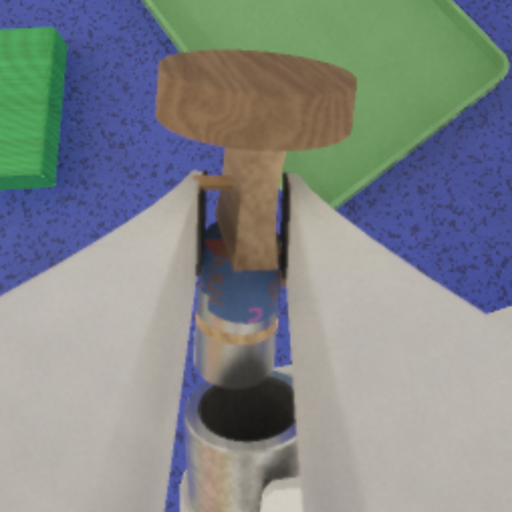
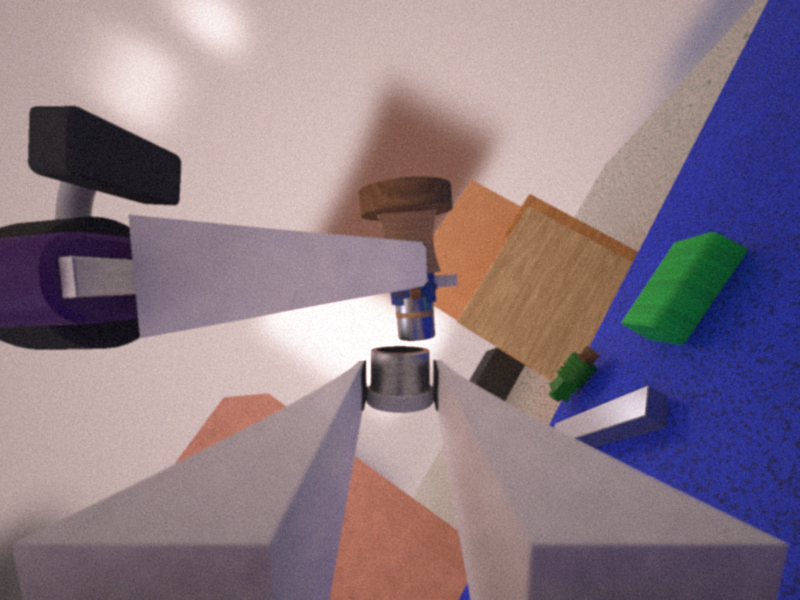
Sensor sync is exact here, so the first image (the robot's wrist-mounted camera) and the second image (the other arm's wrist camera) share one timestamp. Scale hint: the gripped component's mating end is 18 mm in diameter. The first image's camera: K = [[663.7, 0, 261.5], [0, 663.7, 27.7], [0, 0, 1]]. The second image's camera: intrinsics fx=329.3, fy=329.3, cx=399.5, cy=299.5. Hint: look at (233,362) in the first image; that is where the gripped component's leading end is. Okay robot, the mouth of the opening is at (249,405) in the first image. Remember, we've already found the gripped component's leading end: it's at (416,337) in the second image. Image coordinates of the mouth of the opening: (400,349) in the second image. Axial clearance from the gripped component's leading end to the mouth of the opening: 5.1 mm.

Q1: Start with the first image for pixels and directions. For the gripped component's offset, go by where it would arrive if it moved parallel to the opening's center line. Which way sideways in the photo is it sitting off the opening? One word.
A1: left
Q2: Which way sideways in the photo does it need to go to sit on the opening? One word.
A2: right
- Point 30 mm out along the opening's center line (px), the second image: (400,283)
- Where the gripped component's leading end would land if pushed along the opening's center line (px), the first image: (233,384)
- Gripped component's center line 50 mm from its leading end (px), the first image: (251,147)
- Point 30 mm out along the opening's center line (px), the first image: (246,269)
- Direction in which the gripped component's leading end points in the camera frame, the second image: [0.09, 0.99, 0.10]
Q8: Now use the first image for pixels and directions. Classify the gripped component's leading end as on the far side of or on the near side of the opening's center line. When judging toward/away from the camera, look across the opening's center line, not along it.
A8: Far side
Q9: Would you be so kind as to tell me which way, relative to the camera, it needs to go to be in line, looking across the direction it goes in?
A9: Toward the camera
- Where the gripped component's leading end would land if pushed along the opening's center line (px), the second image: (416,348)
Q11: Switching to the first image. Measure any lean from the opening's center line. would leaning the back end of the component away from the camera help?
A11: yes
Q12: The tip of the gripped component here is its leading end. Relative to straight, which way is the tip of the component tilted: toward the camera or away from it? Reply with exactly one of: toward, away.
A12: away
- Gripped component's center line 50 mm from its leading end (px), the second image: (407,228)
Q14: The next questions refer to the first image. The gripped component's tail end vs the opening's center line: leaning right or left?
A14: Right
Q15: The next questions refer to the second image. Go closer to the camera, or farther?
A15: Closer.
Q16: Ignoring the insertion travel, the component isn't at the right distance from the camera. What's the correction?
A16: Bring it closer to the camera.
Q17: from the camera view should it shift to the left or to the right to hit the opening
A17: to the left
